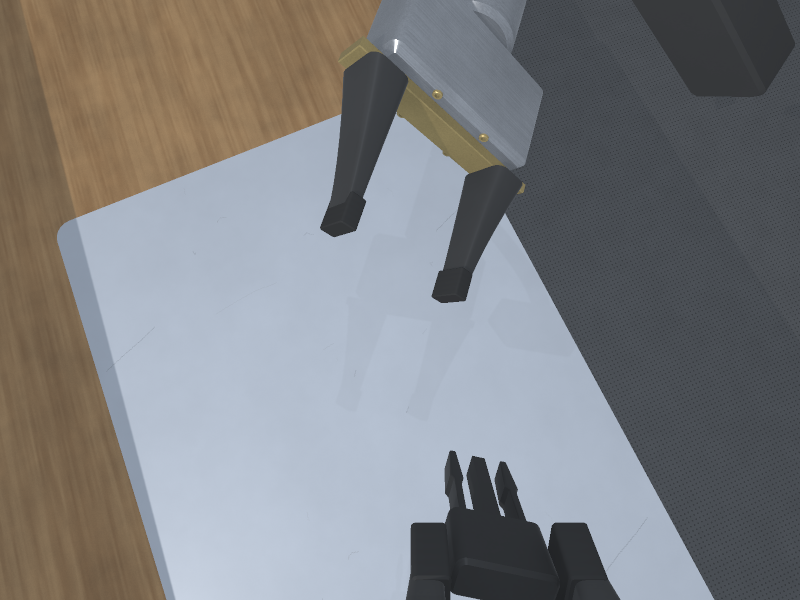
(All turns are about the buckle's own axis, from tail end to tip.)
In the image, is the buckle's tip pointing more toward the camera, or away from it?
away
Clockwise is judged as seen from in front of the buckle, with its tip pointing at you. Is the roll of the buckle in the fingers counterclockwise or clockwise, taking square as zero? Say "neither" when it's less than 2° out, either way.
counterclockwise
